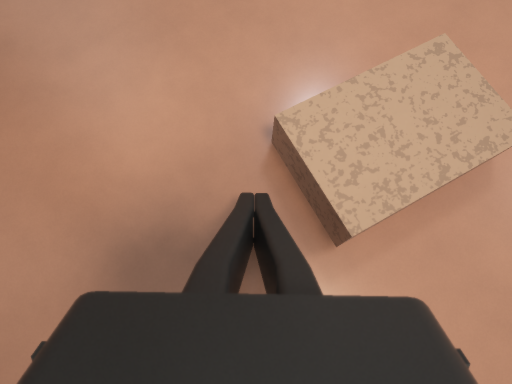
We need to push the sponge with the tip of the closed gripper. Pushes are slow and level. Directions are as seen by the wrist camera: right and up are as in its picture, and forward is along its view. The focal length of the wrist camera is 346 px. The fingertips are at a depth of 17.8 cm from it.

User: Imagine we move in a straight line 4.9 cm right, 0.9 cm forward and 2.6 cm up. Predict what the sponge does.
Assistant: It slides along with almost no turn.

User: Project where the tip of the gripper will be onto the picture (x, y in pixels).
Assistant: (343, 164)
